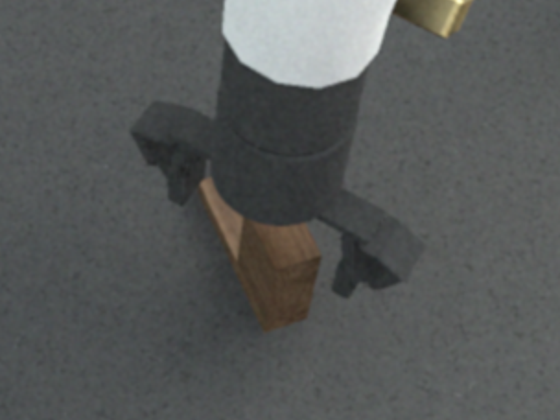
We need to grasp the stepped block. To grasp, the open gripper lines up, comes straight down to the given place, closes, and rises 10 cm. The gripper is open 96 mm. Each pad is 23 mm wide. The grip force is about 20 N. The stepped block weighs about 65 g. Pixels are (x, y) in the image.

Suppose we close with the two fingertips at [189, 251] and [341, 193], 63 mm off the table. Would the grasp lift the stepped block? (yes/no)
yes
